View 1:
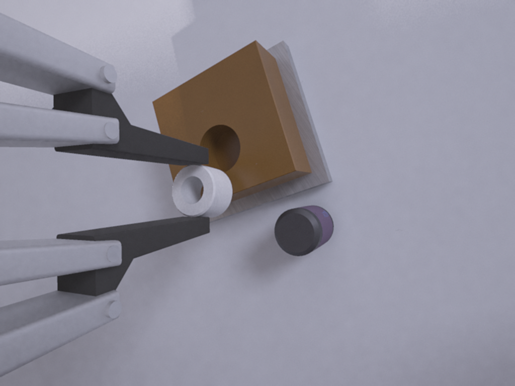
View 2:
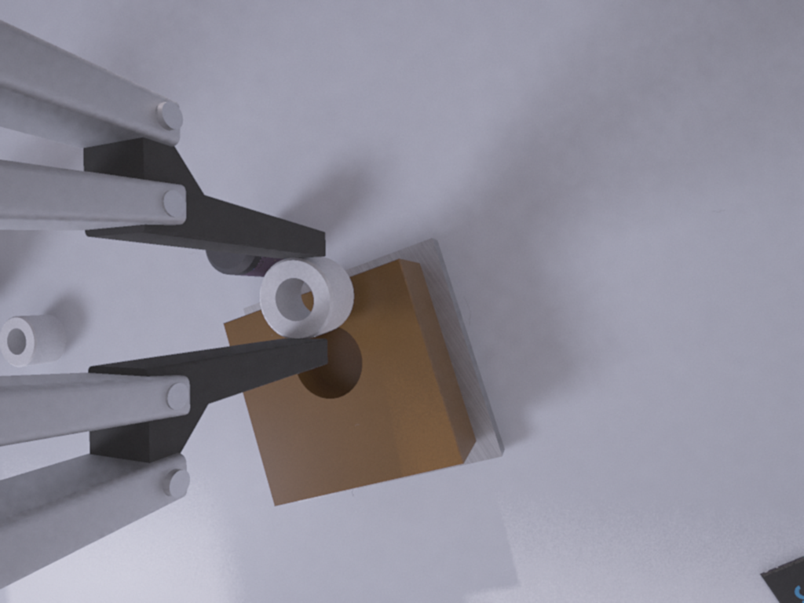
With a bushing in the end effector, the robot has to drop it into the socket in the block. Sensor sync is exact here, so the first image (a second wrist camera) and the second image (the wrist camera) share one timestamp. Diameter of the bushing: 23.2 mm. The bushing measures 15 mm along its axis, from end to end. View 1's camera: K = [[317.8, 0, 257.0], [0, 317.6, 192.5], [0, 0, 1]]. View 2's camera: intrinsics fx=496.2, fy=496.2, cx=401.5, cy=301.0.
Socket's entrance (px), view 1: (219, 148)
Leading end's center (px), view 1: (211, 192)
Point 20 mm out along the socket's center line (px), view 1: (194, 143)
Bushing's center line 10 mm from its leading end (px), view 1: (198, 191)
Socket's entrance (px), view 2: (327, 361)
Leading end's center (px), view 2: (318, 294)
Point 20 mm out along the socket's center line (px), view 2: (296, 371)
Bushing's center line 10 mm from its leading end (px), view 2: (302, 297)
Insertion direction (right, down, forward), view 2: [0.30, -0.01, 0.95]
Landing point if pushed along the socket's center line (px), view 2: (328, 294)
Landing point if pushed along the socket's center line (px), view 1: (218, 192)
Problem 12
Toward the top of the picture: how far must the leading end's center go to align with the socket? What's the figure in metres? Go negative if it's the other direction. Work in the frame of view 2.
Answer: -0.0213
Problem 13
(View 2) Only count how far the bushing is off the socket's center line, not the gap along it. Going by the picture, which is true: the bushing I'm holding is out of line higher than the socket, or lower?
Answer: higher
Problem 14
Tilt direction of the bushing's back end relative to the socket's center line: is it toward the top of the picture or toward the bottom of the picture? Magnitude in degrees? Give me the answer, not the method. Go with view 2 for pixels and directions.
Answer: Down, 5.6 degrees
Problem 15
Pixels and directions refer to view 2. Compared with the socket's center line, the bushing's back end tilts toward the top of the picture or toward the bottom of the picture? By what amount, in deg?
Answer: Down, 5.6 degrees
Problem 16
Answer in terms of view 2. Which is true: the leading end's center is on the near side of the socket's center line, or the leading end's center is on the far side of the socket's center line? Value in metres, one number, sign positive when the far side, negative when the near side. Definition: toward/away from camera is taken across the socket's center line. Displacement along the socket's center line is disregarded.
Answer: -0.0035
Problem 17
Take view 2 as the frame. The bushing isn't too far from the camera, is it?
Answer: No, it isn't.
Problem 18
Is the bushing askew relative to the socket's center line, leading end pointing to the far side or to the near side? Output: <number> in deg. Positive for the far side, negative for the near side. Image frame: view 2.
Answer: -1.1
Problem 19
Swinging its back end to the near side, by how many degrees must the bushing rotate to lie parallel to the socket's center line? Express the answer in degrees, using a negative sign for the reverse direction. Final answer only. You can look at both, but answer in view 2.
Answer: 1.1
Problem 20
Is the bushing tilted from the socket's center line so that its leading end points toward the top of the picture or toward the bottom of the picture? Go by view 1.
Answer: Down
